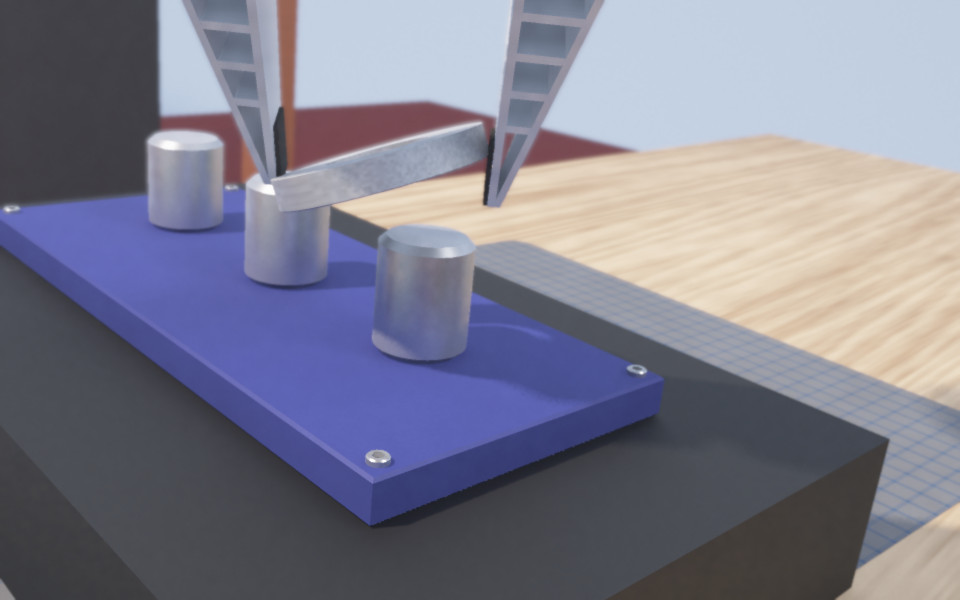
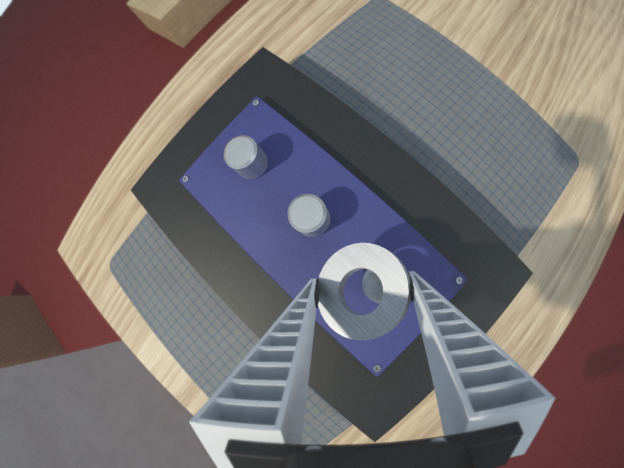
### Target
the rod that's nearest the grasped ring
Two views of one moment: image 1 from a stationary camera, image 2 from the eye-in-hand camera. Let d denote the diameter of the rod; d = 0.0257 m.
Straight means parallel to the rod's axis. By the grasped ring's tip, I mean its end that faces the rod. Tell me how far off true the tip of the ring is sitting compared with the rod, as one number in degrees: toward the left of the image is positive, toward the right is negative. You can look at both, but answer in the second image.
-20.5°

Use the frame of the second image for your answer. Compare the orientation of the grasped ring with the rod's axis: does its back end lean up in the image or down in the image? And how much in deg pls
up, 5.2°

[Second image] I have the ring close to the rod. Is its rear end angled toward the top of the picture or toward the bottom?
Top

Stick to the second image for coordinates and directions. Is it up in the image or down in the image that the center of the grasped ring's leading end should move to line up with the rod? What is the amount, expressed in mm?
up, 4.0 mm
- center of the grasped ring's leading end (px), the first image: (385, 181)
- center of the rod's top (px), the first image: (427, 235)
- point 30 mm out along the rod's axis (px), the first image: (437, 121)
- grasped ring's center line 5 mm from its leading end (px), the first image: (380, 162)
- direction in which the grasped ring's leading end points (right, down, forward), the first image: [0.25, 0.94, 0.21]
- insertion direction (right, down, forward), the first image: [-0.09, 0.94, 0.33]
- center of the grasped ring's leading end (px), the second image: (365, 291)
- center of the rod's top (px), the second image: (382, 283)
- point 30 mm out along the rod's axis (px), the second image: (387, 286)
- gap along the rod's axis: 14.0 mm
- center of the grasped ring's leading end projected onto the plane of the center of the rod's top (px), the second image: (364, 290)
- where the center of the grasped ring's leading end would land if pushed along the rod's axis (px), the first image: (382, 234)

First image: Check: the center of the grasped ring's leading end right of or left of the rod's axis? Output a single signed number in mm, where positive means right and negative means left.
-11.8

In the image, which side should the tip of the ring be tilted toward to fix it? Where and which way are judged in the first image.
Left

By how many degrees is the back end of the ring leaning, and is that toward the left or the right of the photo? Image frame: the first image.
19.7°, toward the left.
